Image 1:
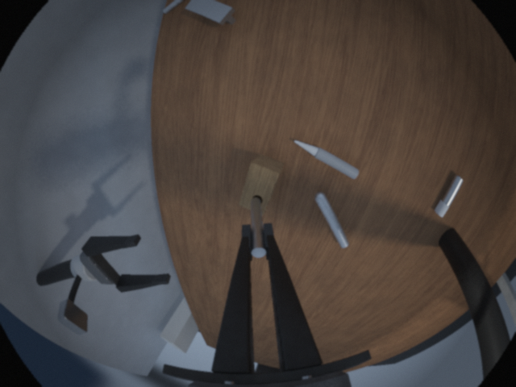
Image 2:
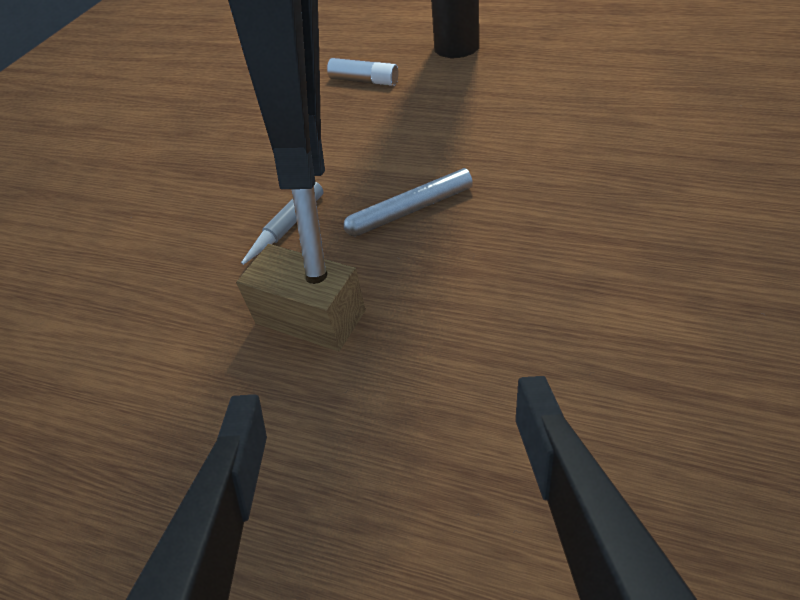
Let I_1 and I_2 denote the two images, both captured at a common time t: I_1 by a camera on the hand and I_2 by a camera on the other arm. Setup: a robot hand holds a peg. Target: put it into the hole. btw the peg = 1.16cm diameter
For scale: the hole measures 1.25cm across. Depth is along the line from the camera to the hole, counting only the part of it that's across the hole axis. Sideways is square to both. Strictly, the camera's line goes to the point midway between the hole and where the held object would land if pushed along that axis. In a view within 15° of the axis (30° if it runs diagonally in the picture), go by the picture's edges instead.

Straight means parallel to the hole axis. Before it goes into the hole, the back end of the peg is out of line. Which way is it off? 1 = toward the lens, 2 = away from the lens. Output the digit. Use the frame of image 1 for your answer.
1
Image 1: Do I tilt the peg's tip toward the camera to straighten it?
Yes.
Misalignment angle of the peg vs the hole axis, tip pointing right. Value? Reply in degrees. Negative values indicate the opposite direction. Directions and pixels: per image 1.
-16
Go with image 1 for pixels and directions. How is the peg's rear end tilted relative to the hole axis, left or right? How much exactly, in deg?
16° right
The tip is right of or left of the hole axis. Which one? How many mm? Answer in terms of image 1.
1 mm left
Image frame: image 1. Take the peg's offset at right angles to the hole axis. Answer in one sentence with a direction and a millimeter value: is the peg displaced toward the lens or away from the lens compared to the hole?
It is displaced 1 mm away from the lens.
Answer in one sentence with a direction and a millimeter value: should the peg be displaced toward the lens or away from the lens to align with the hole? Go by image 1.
It should be displaced 1 mm toward the lens.
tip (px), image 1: (255, 201)
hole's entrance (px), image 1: (257, 199)
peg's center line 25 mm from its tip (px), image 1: (256, 213)
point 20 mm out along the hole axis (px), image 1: (252, 208)
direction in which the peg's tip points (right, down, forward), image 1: [-0.05, -0.47, 0.88]
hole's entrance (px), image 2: (316, 275)
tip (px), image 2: (315, 272)
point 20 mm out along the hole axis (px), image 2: (308, 249)
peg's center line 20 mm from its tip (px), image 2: (310, 239)
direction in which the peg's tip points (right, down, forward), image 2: [0.06, 0.86, 0.51]
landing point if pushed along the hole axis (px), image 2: (317, 276)
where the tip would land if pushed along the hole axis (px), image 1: (256, 200)
